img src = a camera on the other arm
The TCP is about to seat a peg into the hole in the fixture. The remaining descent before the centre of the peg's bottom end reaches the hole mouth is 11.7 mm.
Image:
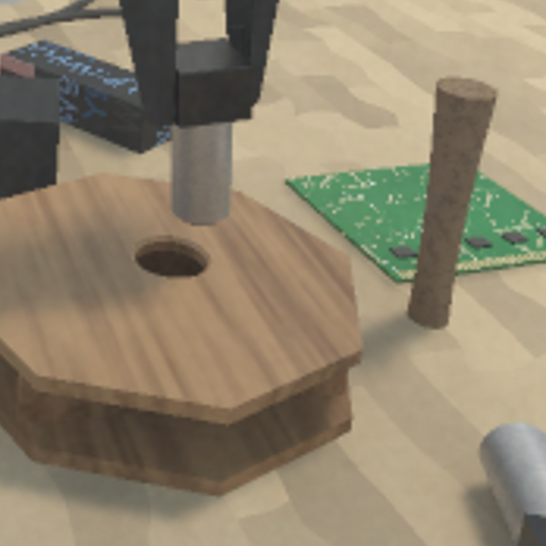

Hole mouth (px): (171, 256)
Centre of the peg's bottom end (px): (200, 214)
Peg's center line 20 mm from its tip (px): (201, 148)
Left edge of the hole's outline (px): (135, 251)
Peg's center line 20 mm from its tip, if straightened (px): (207, 147)
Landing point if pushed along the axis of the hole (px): (196, 252)

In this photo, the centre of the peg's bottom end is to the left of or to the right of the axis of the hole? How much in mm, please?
7 mm right

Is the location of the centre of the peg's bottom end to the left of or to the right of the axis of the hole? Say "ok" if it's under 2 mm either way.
Right

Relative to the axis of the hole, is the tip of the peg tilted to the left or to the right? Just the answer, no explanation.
Right

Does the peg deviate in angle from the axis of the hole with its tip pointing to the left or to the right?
Right

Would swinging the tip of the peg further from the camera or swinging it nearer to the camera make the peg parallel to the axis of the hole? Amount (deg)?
4° nearer

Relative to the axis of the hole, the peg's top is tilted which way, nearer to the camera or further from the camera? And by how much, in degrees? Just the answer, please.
4° nearer

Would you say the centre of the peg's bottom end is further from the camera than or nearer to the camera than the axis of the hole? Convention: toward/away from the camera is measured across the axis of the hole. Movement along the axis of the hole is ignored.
Further

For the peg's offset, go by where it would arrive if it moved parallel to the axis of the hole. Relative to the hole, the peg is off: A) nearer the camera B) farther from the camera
B
